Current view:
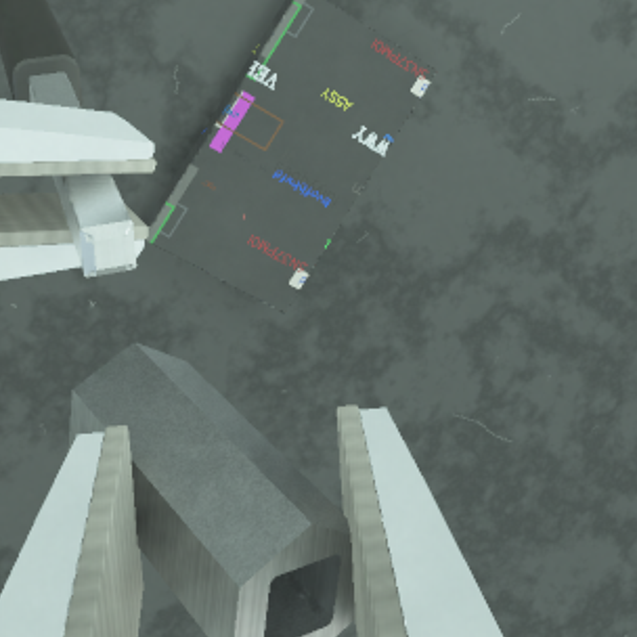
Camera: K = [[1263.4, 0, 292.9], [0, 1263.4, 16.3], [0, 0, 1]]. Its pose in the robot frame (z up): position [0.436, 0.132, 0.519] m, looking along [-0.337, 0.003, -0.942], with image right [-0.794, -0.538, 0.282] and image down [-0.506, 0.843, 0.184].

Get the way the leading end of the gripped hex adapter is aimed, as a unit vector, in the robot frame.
[0.31, 0.08, -0.95]
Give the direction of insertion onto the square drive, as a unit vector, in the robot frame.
[0.02, -0.03, -1.00]
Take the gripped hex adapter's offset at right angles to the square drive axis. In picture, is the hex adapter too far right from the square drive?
No
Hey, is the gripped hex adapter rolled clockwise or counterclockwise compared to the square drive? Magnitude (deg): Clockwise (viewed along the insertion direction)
clockwise, 8.0 degrees
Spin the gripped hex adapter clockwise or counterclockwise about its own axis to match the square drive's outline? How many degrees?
counterclockwise, 8.0 degrees
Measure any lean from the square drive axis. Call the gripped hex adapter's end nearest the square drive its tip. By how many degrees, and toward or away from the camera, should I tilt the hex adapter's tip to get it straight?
9.4 degrees, away from the camera.
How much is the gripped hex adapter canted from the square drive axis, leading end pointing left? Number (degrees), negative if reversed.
+15.4
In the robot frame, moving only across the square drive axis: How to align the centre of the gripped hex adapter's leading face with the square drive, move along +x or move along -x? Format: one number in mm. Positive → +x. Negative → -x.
-0.3
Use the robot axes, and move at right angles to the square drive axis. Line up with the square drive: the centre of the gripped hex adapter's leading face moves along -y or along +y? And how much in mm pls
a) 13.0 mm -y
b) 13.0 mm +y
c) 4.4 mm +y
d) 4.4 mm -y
d
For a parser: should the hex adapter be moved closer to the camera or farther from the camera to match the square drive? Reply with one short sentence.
It should be moved closer to the camera.
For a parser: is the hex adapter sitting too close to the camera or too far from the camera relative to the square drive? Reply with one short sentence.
It is too far from the camera.
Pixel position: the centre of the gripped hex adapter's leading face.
[127, 406]
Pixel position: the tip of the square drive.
[110, 253]
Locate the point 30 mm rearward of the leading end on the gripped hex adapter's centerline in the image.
[301, 600]
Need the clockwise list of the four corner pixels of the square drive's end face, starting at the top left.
[86, 236], [129, 229], [133, 269], [90, 277]
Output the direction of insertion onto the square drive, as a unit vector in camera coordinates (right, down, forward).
[-0.28, -0.22, 0.93]
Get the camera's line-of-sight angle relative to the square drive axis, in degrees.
24.5 degrees
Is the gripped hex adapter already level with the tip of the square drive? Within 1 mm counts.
no
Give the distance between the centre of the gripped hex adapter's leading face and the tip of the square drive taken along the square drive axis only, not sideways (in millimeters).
29.0 mm
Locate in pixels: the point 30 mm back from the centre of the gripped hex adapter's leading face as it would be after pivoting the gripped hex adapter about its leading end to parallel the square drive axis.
[192, 608]
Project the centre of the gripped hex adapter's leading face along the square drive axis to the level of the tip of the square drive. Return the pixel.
[88, 283]
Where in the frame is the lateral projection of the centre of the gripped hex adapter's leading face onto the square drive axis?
[154, 370]
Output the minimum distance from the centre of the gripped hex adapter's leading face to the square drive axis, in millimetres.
4.4 mm
